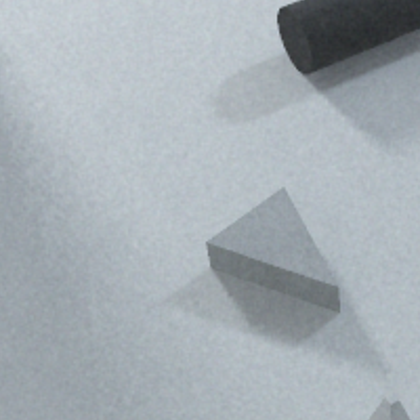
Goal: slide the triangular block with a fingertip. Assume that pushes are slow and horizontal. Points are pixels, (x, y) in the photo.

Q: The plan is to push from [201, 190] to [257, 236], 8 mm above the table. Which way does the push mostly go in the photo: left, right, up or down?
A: right

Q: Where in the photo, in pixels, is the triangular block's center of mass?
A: [277, 250]

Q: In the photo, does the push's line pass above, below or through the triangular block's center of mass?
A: Through it

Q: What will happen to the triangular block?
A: It slides along with almost no turn.
